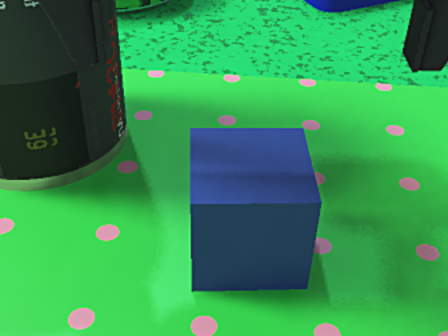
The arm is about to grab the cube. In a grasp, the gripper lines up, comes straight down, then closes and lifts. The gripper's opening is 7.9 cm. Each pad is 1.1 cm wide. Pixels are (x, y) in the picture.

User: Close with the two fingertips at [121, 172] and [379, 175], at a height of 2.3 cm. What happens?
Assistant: It's held firmly, and lifts cleanly.
